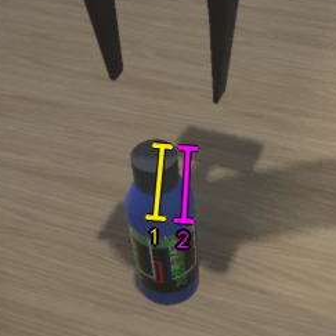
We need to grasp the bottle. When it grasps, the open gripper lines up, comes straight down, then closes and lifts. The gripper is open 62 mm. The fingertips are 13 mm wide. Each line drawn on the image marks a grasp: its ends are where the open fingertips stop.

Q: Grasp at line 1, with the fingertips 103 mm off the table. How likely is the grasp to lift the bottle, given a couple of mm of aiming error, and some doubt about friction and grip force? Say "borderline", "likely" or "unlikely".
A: likely
